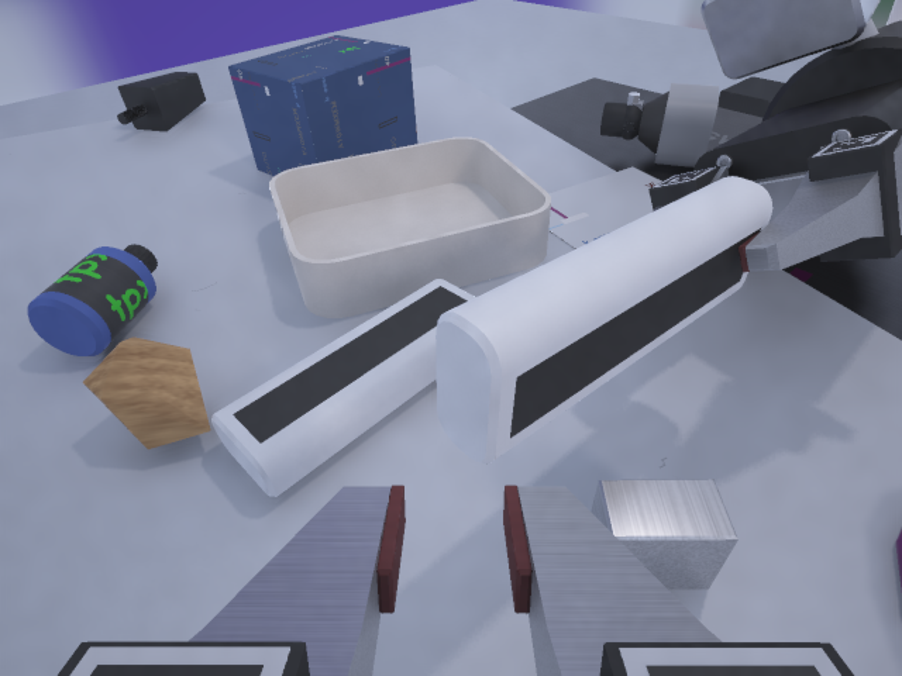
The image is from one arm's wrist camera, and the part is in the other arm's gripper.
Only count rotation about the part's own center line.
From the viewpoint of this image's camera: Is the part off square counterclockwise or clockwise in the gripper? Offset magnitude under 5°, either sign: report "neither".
Clockwise
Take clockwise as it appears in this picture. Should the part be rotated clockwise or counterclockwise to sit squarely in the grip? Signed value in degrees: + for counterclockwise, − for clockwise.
+28
